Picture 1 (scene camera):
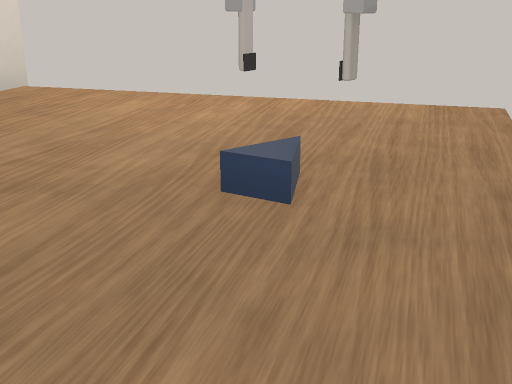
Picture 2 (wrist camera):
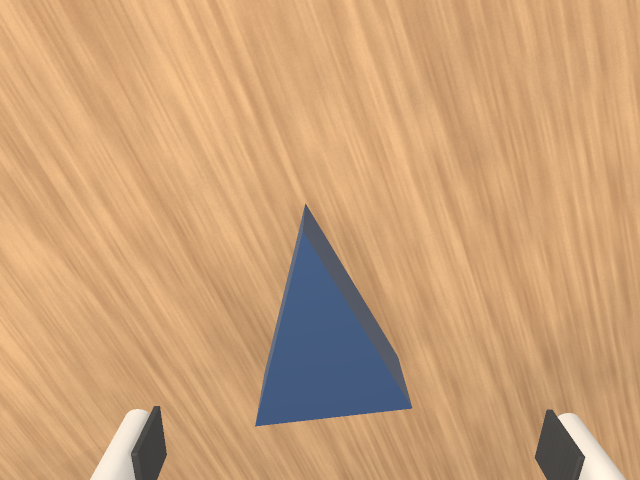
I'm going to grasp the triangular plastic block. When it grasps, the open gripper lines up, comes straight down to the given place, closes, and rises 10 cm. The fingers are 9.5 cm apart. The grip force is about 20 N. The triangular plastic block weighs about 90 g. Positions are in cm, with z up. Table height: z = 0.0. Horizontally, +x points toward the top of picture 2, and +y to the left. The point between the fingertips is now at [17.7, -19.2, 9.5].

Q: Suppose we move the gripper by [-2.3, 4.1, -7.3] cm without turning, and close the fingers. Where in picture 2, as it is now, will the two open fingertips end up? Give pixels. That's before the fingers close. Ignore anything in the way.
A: [129, 343] and [353, 345]

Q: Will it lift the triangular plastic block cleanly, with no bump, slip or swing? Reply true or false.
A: false

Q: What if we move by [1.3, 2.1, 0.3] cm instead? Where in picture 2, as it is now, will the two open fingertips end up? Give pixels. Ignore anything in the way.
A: [65, 396] and [468, 400]

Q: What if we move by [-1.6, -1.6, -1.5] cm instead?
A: [241, 436] and [561, 438]
